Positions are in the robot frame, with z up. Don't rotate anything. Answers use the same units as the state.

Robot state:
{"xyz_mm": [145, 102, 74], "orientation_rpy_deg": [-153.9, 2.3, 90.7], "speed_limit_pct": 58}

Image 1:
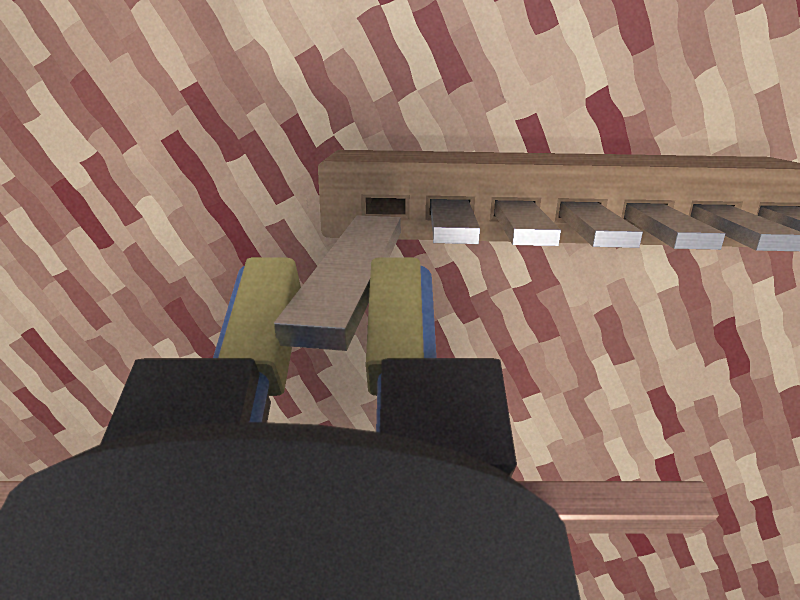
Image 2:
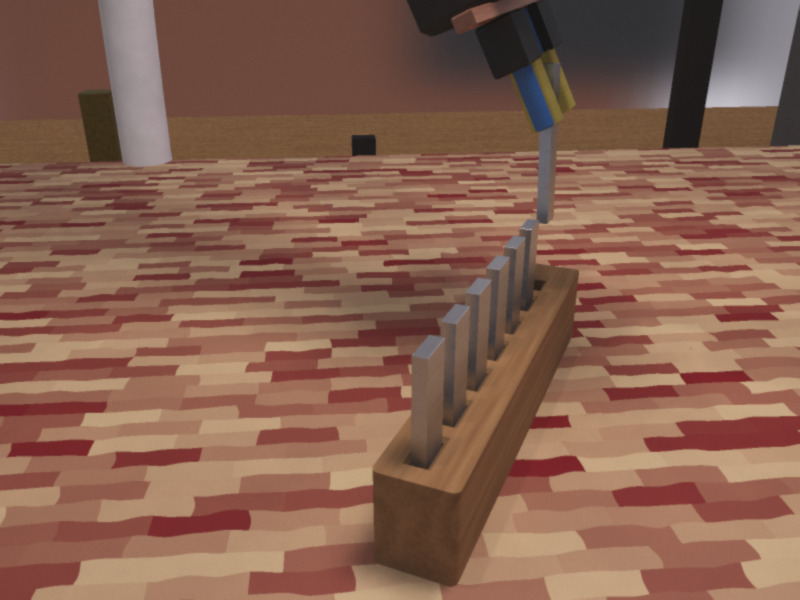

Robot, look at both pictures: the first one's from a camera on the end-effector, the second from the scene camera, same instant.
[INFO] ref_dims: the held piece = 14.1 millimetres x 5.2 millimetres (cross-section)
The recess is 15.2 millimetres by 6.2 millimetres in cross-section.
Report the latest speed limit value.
58%
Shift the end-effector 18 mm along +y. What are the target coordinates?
[145, 120, 74]
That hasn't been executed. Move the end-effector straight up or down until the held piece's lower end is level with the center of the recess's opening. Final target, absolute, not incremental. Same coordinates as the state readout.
[145, 102, 42]
